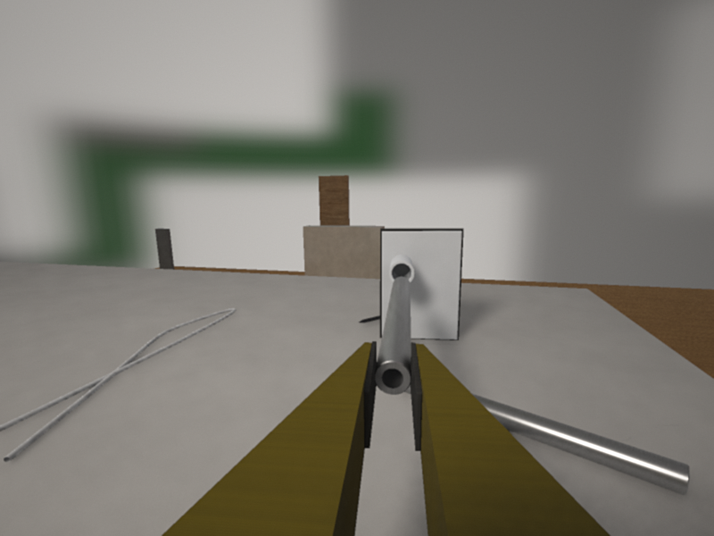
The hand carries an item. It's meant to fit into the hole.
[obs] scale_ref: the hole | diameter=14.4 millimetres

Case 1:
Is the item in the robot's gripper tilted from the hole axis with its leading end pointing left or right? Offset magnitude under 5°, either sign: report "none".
none
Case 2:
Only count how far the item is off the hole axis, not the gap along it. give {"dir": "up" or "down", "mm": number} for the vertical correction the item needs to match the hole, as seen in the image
{"dir": "up", "mm": 4}
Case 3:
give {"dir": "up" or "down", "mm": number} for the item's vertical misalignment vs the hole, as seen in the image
{"dir": "down", "mm": 4}
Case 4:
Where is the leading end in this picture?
[401, 285]
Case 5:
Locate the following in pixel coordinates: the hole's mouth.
[401, 273]
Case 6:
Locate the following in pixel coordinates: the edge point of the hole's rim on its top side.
[401, 263]
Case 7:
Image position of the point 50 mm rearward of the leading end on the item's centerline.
[399, 305]
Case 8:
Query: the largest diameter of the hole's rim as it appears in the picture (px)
20 px
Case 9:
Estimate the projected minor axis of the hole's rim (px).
19 px
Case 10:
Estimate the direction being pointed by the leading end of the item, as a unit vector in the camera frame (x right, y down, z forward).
[0.13, -0.20, 0.97]
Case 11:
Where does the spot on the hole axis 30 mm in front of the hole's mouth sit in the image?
[401, 282]
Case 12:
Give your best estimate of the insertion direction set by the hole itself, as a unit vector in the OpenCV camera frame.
[0.11, -0.20, 0.97]
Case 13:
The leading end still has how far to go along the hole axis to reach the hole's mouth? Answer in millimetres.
Hard to tell when looking along the axis: about 17 to 45 mm. A side view would help.
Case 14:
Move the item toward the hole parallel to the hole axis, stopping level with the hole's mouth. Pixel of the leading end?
[401, 278]
